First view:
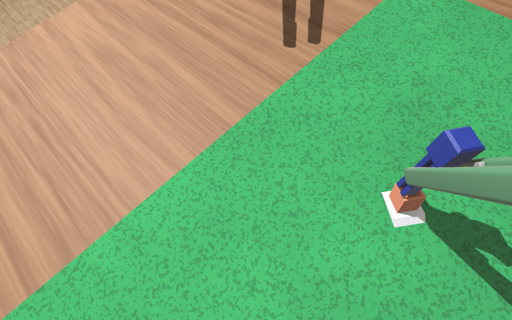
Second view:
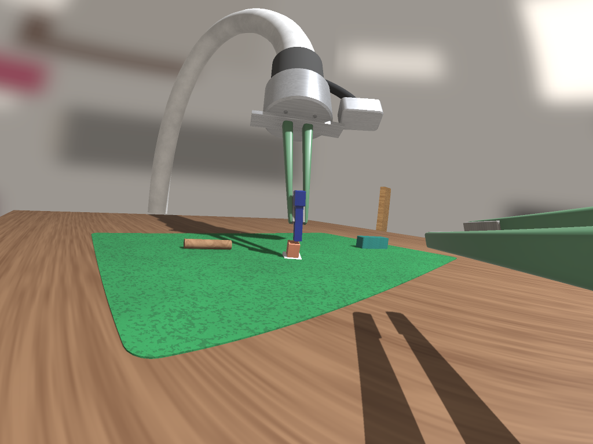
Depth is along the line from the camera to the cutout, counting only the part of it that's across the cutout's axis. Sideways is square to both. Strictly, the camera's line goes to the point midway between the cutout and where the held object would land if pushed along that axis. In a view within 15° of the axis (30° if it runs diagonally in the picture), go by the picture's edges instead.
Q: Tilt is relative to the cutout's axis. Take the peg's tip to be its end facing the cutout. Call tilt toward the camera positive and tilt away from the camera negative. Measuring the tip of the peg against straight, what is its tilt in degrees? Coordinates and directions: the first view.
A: -4°
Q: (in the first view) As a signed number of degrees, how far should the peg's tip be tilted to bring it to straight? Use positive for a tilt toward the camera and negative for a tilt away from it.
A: +4°
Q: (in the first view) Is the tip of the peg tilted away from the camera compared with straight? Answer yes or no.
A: yes
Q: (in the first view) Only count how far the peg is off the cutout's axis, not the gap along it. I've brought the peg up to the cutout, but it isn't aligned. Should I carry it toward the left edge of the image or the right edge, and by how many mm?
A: The right edge, 2.2 mm
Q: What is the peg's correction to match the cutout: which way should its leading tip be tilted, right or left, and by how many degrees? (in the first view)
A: Right, 10 degrees
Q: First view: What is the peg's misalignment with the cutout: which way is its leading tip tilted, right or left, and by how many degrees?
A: Left, 10 degrees
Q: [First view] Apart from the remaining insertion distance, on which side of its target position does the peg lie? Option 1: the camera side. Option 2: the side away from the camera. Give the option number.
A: 1
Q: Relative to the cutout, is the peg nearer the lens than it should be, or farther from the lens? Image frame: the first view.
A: Nearer
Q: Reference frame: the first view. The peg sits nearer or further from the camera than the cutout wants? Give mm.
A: Nearer, 2.2 mm.
